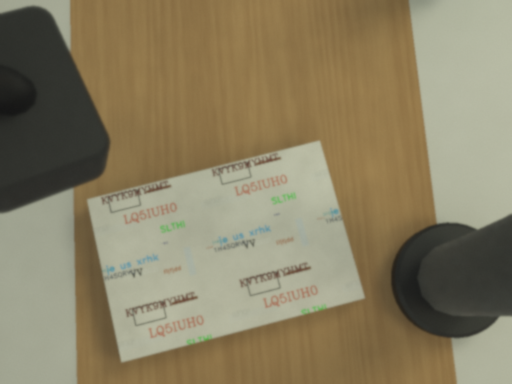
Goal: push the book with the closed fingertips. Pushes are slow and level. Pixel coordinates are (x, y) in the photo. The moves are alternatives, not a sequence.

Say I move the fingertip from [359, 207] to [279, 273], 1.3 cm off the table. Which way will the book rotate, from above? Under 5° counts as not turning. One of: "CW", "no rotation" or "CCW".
CW

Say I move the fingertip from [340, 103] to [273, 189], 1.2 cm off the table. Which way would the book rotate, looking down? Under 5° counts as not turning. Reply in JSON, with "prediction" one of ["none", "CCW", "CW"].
{"prediction": "CW"}

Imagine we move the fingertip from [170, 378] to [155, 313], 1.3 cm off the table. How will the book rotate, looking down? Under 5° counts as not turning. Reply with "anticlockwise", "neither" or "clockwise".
clockwise

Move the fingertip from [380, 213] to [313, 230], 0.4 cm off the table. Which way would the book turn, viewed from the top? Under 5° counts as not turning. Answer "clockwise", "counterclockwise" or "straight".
straight

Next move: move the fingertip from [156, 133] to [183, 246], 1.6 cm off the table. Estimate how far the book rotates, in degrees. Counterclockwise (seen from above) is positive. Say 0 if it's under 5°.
21

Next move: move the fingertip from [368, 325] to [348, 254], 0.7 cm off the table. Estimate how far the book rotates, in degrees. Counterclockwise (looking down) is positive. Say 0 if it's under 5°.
15

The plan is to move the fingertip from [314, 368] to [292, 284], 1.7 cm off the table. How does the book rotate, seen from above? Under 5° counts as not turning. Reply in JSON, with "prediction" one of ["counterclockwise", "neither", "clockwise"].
{"prediction": "counterclockwise"}

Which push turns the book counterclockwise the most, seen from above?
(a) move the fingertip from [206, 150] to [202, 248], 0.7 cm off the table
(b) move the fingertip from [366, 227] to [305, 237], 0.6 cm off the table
(a)

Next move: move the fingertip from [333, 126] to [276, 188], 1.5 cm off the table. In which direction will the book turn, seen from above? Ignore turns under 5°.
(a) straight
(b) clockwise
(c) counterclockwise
a

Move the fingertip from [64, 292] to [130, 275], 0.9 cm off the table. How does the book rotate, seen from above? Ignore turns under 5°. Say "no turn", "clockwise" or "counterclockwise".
no turn
